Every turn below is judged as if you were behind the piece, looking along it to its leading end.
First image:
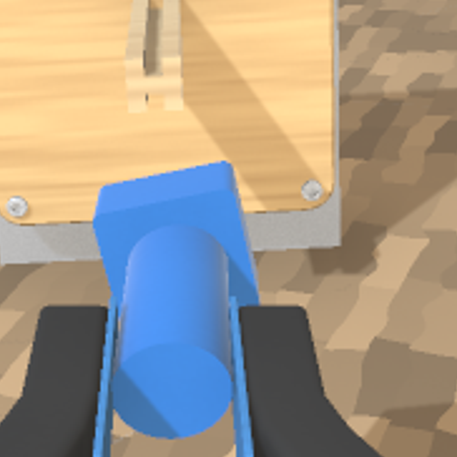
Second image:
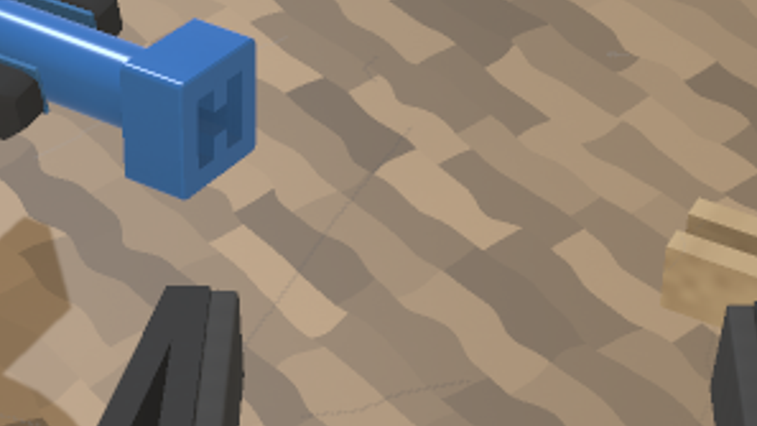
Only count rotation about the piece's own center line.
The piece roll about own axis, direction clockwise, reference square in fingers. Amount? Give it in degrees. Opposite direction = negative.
-13
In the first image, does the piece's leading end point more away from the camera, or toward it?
Away
